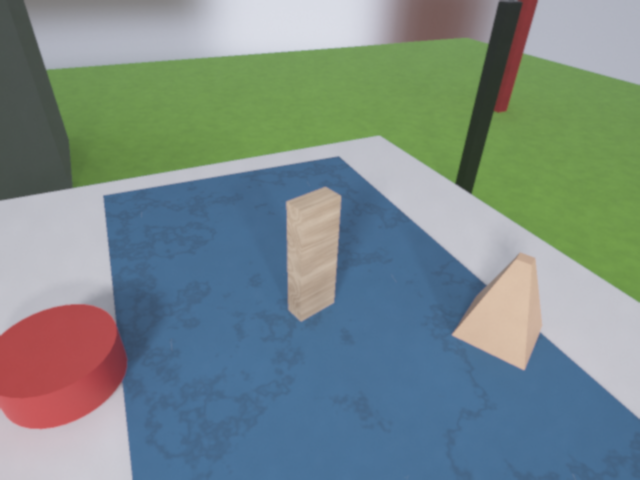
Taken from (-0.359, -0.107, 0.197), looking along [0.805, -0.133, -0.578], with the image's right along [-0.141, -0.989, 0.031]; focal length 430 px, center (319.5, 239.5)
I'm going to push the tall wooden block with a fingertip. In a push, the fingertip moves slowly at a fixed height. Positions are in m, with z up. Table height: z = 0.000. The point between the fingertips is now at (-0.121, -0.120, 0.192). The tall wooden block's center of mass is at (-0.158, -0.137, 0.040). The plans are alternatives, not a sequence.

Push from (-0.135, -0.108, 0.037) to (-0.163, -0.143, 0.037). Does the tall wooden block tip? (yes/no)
yes

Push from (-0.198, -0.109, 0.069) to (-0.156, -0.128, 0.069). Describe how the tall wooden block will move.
It starts to tip over.
